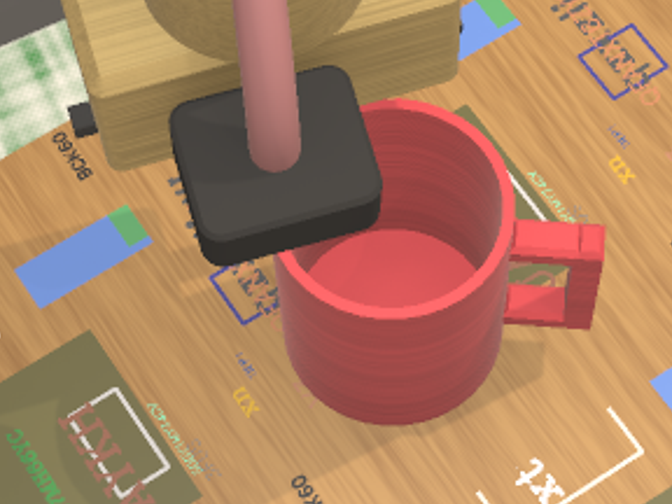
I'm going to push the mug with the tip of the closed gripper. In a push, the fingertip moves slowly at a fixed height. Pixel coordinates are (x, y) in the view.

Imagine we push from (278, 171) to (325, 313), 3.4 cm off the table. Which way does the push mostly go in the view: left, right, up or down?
down

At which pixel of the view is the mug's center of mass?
(411, 277)

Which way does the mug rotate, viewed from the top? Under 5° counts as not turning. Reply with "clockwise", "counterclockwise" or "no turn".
counterclockwise
